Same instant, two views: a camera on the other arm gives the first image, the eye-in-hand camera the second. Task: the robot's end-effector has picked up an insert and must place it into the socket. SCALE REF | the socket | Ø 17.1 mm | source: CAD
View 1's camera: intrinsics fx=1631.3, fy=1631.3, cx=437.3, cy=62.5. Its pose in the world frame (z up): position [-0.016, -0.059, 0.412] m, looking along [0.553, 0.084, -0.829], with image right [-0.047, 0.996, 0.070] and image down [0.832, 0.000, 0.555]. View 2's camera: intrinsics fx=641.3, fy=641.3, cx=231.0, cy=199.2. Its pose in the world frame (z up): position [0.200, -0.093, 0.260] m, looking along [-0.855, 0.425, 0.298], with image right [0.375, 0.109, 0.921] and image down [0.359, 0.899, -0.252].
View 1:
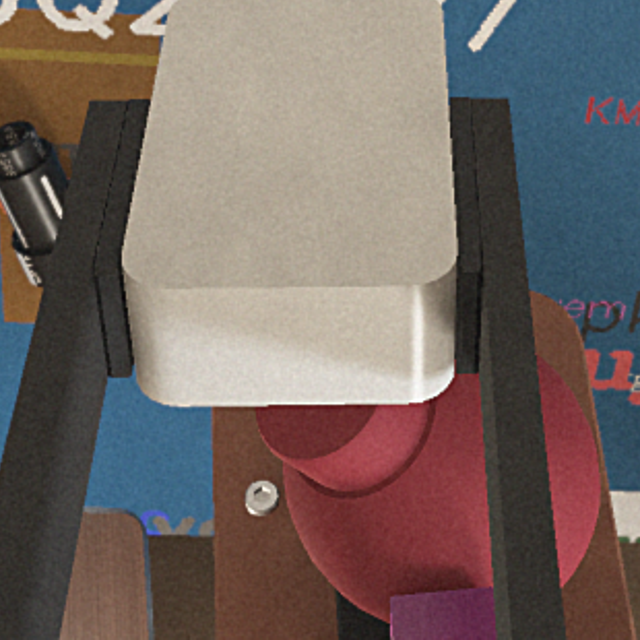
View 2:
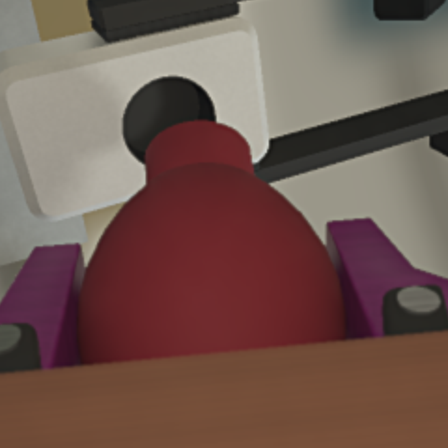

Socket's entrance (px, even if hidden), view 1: (315, 273)
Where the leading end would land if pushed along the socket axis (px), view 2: (169, 124)
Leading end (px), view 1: (319, 385)
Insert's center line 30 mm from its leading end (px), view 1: (450, 478)
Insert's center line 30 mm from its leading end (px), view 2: (213, 331)
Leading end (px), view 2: (197, 153)
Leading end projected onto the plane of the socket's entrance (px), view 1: (315, 273)
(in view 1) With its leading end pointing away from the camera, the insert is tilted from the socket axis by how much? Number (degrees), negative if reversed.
-18
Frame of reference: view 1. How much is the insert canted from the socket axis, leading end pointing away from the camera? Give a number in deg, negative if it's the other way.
-18
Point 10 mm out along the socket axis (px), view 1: (317, 346)
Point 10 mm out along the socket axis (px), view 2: (187, 141)
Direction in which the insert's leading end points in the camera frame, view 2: [-0.10, -0.83, 0.55]
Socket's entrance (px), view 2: (170, 124)
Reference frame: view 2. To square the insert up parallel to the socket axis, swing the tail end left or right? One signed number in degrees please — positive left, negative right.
-13
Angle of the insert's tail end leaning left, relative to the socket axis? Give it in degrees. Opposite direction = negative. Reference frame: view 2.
13
